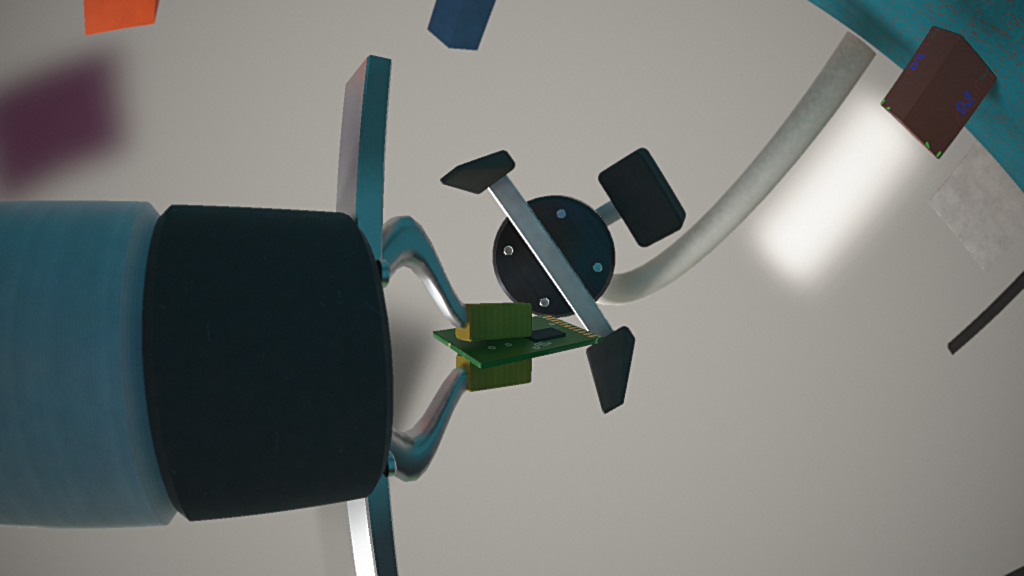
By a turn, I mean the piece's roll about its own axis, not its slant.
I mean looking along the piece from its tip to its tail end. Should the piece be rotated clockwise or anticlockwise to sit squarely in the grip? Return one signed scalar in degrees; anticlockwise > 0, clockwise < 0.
-13
